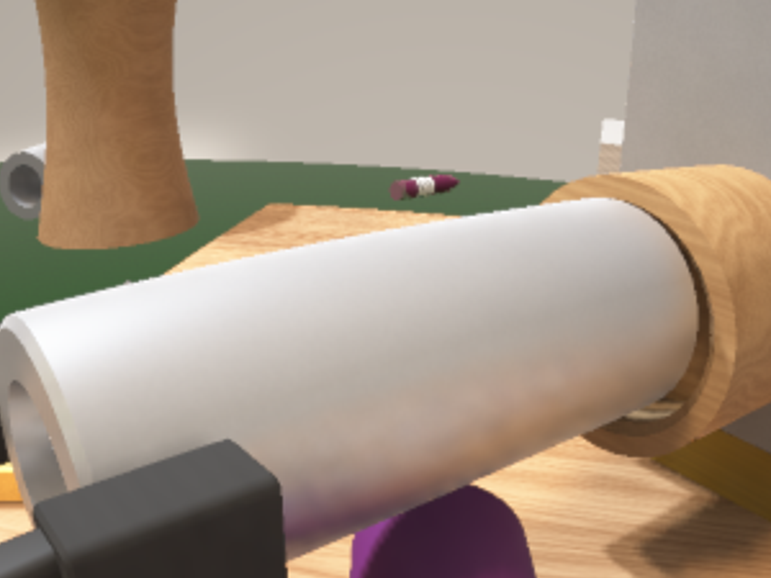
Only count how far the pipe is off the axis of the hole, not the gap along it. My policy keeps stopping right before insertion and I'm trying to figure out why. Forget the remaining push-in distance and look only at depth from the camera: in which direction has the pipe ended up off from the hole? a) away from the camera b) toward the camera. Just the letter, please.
b
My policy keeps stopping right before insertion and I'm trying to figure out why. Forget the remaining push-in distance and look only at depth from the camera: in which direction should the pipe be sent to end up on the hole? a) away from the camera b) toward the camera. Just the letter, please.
a
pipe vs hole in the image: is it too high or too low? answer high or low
high
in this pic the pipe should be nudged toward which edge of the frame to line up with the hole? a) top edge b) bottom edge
b
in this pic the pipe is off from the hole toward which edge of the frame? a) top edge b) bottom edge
a
